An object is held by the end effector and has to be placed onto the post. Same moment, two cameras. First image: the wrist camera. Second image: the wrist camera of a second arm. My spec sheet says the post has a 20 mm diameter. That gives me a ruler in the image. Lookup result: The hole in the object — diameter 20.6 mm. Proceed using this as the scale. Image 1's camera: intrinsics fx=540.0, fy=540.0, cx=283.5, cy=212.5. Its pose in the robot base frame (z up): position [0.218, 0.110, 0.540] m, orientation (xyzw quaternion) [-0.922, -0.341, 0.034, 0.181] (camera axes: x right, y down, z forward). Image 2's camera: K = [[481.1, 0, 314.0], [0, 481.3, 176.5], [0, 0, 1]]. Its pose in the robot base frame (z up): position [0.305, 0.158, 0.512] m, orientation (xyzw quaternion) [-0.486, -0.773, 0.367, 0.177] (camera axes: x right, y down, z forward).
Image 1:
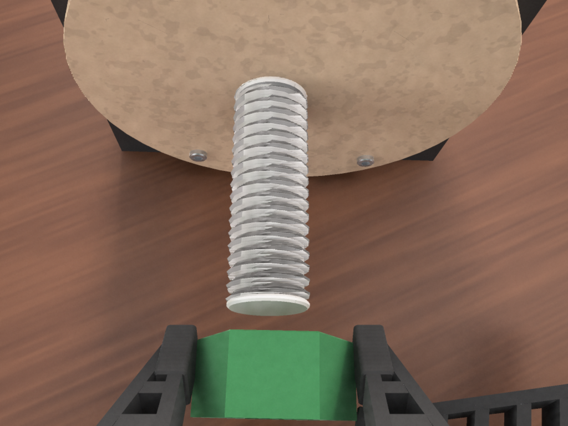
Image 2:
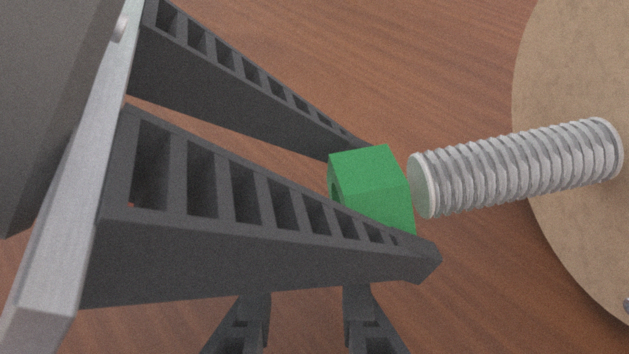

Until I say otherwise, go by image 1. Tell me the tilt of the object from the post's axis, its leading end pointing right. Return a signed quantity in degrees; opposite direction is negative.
+1
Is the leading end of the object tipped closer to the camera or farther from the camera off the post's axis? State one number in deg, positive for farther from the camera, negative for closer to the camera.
0
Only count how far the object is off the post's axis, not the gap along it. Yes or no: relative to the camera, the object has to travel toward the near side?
Yes
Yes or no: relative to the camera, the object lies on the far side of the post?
Yes
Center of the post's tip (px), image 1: [268, 308]
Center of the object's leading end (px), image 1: [275, 341]
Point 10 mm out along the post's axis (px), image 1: [267, 353]
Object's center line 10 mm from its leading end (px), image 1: [274, 386]
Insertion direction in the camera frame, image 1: [0.00, -0.93, 0.36]
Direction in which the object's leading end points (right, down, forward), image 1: [0.02, -0.93, 0.36]
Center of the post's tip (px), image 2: [417, 187]
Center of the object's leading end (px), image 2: [396, 206]
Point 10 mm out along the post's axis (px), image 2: [383, 194]
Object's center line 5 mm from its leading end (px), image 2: [380, 209]
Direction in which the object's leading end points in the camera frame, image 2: [0.98, -0.18, 0.09]
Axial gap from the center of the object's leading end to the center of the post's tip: 7 mm
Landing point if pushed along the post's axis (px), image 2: [419, 201]
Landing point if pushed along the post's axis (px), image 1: [275, 312]
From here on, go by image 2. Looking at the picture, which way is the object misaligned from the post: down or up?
Down
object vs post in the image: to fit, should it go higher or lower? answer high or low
high
